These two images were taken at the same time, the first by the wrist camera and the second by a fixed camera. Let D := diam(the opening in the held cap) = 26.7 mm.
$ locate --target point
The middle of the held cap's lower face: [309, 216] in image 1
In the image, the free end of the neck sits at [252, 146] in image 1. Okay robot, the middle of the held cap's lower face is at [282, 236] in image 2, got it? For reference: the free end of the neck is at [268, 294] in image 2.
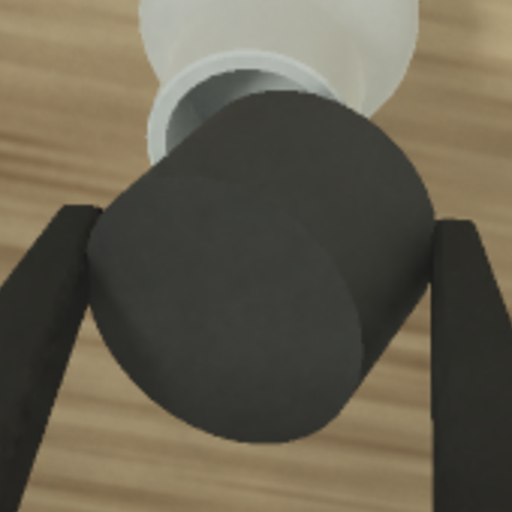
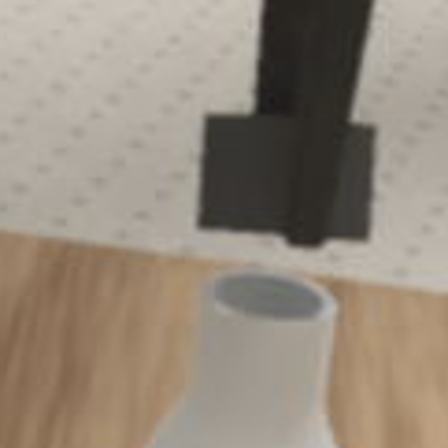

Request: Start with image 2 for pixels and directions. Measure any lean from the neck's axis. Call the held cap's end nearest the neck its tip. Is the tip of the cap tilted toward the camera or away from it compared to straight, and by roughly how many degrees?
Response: Toward the camera, 21°
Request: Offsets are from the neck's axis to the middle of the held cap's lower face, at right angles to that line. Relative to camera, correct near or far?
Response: Far
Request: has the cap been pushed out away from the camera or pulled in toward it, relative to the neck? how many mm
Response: pulled in toward the camera, 7.6 mm
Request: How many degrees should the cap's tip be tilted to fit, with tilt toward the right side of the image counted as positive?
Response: -4°
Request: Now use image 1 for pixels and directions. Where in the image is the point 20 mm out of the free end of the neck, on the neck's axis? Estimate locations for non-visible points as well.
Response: [233, 237]
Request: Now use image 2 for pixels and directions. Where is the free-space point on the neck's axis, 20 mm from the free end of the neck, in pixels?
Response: [282, 191]
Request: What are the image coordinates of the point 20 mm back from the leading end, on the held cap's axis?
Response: [289, 123]
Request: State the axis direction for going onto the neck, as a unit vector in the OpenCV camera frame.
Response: [-0.09, 0.96, 0.26]
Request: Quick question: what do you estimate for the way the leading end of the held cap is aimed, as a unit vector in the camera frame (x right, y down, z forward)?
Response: [-0.08, 0.99, -0.11]
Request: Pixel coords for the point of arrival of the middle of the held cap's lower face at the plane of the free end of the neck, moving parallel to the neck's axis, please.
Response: [272, 312]
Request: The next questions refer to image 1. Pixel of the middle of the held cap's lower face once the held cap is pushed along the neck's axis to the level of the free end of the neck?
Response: [317, 152]
